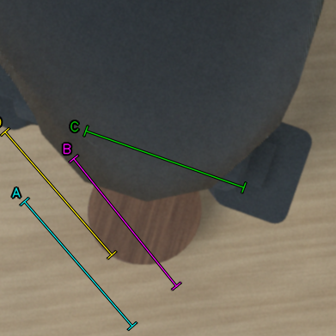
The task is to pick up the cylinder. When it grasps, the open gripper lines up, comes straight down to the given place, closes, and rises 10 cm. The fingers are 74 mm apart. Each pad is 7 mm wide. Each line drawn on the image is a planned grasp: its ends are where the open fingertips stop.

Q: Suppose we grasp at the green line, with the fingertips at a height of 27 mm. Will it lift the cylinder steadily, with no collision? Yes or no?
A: No
